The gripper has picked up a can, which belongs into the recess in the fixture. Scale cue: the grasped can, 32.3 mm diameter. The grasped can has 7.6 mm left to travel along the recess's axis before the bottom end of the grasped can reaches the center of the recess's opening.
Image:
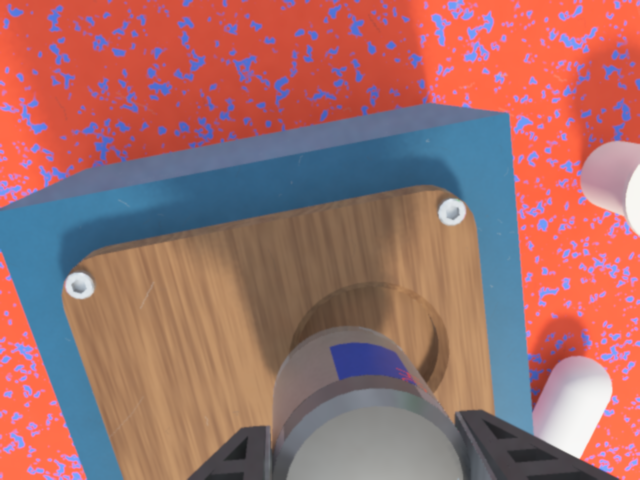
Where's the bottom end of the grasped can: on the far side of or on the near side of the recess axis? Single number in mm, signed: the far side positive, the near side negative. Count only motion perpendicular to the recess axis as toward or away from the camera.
2.5
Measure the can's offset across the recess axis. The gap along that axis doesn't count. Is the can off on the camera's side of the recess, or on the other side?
the other side
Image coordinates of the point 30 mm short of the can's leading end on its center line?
(367, 467)
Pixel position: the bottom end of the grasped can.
(345, 393)
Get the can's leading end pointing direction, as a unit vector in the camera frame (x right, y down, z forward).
[-0.08, -0.14, 0.99]
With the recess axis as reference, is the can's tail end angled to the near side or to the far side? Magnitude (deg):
Near side, 8°
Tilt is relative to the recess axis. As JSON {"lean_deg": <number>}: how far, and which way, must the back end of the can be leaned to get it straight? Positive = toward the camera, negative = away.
{"lean_deg": -8}
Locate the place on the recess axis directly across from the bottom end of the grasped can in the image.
(375, 374)
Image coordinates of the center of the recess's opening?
(369, 357)
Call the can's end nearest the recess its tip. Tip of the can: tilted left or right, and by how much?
Left by 2°
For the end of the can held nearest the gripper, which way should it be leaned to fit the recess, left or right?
left
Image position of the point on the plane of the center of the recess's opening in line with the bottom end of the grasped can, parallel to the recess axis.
(341, 375)
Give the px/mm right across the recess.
4.2
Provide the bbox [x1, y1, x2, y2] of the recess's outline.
[297, 290, 441, 420]
